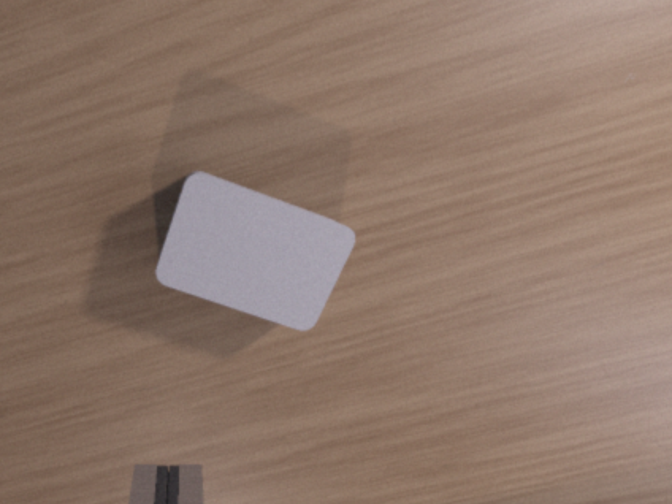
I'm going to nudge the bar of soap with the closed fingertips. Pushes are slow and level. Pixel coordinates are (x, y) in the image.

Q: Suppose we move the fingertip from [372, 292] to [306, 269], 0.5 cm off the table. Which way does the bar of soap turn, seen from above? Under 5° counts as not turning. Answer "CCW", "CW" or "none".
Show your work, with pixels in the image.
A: In the image, it goes mostly left.
The center of mass is at [250, 251].
The push's line passes through the center of mass.
Pushing left, through the center of mass, slides it with almost no turn.
Answer: none
